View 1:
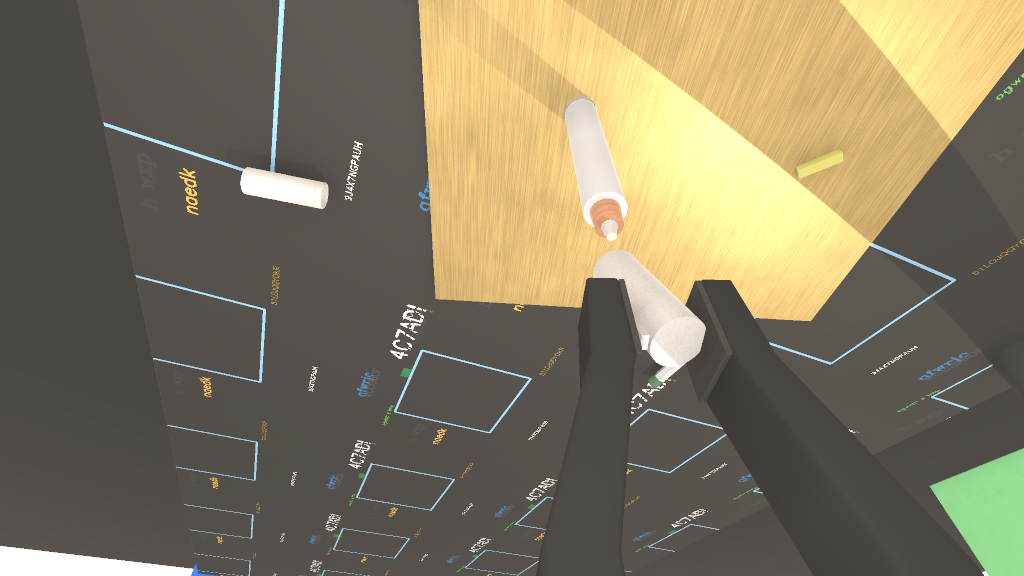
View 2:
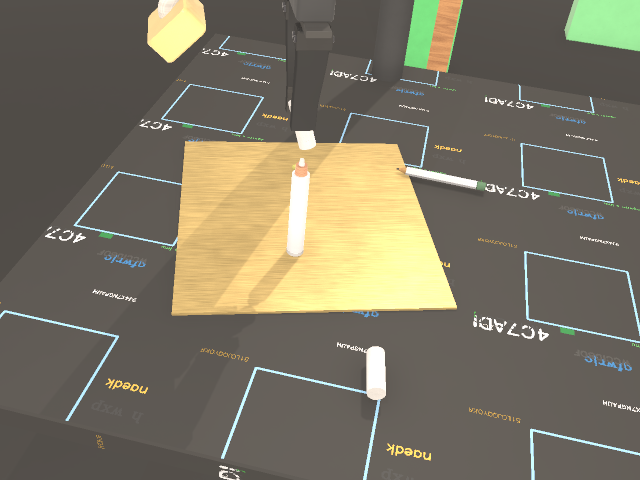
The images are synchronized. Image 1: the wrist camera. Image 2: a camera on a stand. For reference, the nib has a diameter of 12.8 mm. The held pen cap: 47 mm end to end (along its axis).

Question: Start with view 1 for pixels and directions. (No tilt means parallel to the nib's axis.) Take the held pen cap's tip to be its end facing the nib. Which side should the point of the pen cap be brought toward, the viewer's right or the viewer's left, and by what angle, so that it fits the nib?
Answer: The viewer's right, 15°

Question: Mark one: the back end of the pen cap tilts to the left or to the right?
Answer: right

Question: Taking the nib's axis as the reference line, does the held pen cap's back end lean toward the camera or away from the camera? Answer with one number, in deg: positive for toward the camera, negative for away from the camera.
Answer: 11

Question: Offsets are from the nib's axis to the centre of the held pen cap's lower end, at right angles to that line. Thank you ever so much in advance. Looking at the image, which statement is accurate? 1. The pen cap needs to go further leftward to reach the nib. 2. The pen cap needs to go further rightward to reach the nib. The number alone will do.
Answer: 2

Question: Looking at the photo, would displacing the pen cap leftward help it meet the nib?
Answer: No

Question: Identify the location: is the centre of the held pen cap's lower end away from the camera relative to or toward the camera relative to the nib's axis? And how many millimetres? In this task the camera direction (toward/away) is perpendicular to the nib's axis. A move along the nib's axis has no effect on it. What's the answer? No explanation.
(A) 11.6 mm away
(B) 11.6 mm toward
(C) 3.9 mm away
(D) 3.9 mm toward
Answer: C

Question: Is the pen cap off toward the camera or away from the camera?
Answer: away from the camera
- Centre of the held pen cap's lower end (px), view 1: (614, 270)
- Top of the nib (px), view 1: (611, 236)
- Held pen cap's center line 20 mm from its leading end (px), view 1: (637, 296)
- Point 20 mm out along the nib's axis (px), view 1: (620, 271)
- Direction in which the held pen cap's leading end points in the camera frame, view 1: [-0.18, -0.47, 0.87]
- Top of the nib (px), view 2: (302, 158)
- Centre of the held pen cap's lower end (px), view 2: (307, 146)
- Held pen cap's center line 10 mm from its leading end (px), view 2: (305, 136)
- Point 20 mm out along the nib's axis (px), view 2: (303, 141)
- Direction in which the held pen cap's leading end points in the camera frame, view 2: [0.21, 0.84, 0.49]
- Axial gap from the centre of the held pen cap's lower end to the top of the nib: 14.6 mm
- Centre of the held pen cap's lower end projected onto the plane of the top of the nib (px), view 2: (306, 159)
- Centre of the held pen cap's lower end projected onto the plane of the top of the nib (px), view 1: (608, 245)

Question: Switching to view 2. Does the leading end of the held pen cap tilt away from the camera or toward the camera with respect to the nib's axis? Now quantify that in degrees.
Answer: Toward, 8°

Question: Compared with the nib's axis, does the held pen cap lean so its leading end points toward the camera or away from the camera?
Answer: Toward
